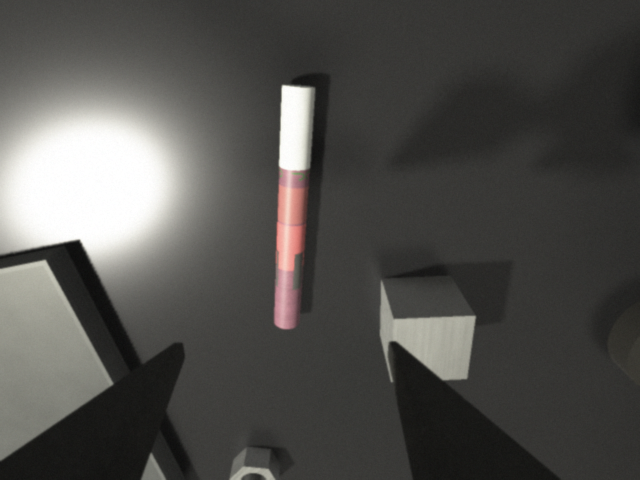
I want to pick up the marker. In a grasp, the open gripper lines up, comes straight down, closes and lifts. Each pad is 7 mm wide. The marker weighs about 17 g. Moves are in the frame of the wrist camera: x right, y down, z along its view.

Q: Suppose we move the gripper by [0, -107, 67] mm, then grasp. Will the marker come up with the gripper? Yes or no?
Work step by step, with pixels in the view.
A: Open fingertips: [229, 99] and [365, 99]
Their height above the table: 8 mm
Way in: clear.
The fingers overlap it by 8 mm from their tips.
Width at the pads: 16 mm
Once gripped, the pads press on it about 5° from head-on.
Weight: about 17 g
Center of mass: [292, 218], 64 mm horizontally from the middle of where it's gripped
The pads can hold that.
Answer: Yes

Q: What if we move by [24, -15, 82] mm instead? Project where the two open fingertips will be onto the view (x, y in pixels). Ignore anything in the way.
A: [280, 279] and [406, 278]

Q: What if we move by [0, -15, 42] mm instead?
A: [216, 289] and [371, 288]
